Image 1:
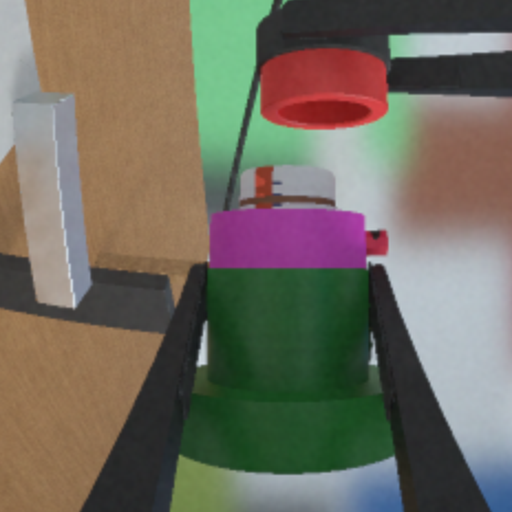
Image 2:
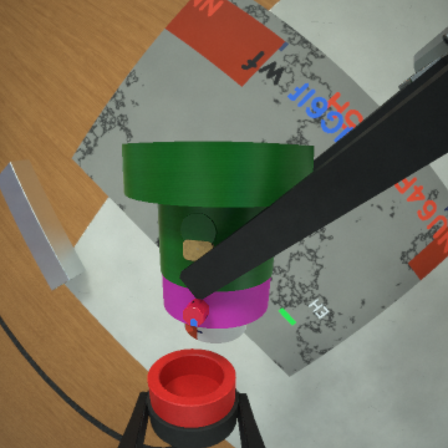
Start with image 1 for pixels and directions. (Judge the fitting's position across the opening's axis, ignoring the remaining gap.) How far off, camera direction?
6.5 mm too close to the camera.
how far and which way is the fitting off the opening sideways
9.3 mm left
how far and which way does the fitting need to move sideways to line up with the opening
9.3 mm right
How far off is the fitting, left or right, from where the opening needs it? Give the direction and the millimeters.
9.3 mm left
